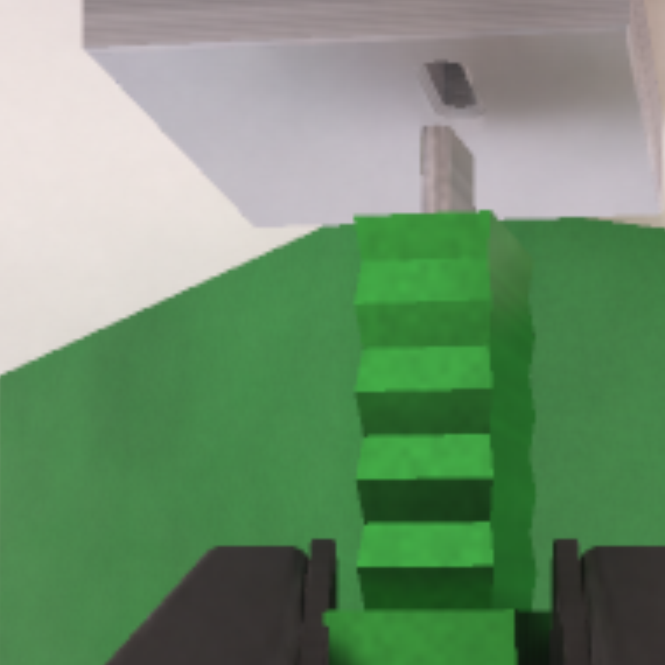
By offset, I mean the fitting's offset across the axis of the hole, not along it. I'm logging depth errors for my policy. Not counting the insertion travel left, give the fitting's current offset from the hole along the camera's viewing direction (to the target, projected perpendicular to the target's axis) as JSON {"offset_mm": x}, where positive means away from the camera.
{"offset_mm": -1.6}

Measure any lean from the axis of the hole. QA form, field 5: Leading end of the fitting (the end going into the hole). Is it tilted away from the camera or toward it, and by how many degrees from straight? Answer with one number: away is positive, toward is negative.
-3°

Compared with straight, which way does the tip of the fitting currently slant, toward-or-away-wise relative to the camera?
Toward the camera
